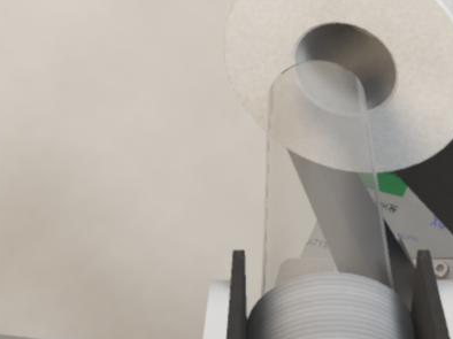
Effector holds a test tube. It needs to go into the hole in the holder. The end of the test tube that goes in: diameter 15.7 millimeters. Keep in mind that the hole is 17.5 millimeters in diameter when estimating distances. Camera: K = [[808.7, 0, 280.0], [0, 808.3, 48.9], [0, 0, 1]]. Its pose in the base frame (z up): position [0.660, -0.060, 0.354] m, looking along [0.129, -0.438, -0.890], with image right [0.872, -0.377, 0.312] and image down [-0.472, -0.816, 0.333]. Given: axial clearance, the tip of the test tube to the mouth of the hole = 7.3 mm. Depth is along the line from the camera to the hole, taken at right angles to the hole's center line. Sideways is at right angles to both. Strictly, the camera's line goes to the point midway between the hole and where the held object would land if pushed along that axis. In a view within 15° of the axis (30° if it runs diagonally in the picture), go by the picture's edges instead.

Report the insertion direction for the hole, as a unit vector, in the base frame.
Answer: [0.62, -0.06, -0.78]
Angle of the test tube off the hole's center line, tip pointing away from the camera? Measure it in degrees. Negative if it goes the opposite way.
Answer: 7
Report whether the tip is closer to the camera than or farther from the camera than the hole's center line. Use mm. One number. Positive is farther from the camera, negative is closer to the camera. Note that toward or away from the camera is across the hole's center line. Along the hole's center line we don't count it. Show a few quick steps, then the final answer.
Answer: Tip at [315, 97], hole at [343, 70]
Gap along the axis ≈ 7.3 mm
Pushed straight in, it lands at [328, 73]
Its miss has a component of 9.6 px farther from the camera
Scale that way ≈ 4.82 px/mm
Offset = 9.6 / 4.82 = 2.0 mm
=> 2.0
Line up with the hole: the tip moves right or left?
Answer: right
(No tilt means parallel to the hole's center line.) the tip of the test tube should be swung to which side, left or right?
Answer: right
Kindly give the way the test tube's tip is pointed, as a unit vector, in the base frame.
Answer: [0.36, 0.06, -0.93]
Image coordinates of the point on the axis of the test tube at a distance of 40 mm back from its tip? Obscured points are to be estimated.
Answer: [327, 293]
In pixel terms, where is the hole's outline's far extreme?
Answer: [324, 107]
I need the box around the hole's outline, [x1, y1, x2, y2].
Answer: [293, 24, 394, 114]
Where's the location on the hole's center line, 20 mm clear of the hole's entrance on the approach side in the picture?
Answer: [307, 142]
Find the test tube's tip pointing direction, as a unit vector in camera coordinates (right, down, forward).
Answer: [0.00, -0.53, 0.85]
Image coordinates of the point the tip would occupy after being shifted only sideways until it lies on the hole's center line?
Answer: [331, 94]
